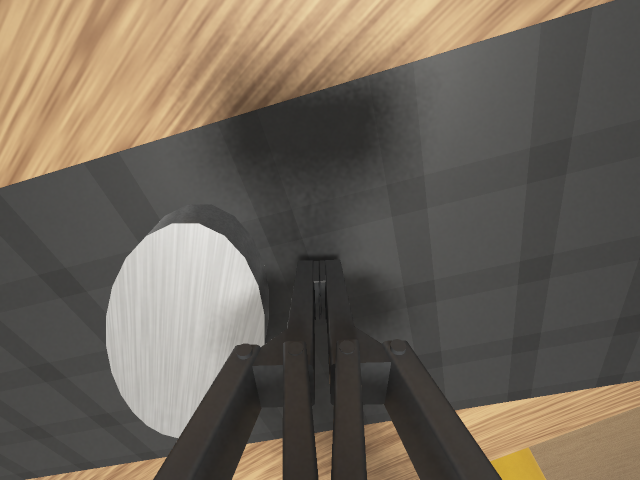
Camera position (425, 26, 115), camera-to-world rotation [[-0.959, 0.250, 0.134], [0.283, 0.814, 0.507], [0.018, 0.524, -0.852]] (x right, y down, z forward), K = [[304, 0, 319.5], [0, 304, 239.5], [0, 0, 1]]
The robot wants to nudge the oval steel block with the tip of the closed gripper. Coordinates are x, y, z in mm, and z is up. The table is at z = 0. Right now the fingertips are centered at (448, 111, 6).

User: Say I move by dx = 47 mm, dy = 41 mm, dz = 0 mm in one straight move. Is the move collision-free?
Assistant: No
